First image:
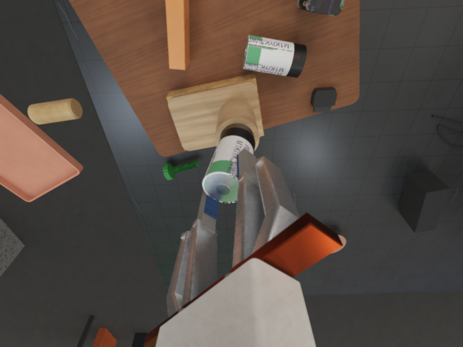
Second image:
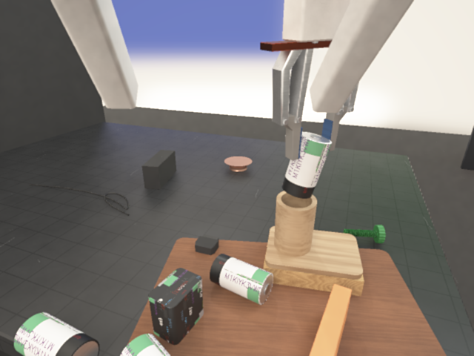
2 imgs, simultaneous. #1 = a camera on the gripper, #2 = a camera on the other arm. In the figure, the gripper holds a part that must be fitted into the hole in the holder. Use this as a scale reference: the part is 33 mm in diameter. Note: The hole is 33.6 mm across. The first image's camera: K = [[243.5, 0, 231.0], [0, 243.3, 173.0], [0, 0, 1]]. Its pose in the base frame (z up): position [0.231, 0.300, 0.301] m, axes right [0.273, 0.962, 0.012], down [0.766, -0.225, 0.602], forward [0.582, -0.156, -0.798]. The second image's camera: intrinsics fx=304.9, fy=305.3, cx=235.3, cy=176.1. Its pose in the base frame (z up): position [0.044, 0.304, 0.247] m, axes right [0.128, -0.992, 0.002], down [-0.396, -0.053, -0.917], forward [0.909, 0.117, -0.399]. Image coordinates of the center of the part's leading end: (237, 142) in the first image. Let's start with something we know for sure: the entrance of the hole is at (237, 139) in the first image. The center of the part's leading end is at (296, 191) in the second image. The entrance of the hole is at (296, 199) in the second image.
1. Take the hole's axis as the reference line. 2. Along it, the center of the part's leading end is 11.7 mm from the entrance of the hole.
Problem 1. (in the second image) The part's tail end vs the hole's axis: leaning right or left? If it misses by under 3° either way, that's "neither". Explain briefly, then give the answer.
Tip at (296, 191)
50 mm back along its center line: (311, 147)
If it were straight, that would be at (300, 147)
The difference has a component of 11.3 px right
At about 1.03 px/mm, that's 11.3 / 1.03 = 11.0 mm
Its tail end leans asin(11.0 / 50) = 13° that way, so its tip points left
Final answer: Right
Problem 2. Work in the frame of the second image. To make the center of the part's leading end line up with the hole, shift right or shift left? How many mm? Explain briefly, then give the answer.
Tip at (296, 191), hole at (296, 199)
Gap along the axis ≈ 11.7 mm
Pushed straight in, it lands at (295, 200)
Its miss has a component of 0.8 px left
Scale that way ≈ 0.94 px/mm
Offset = 0.8 / 0.94 = 0.9 mm
Final answer: Right, 0.9 mm
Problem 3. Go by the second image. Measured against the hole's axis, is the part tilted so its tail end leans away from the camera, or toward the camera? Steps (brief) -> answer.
If it were straight, the part would be seen about 60° from end-on
It's seen about 68° from end-on
Its tail end leans 68 - 60 = 8° away from the camera, so its tip points toward the camera
Final answer: Away
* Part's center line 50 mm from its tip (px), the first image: (226, 178)
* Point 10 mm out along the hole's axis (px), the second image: (297, 191)
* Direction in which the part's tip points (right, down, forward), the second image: [-0.23, 0.89, 0.39]
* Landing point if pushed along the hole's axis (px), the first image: (237, 137)
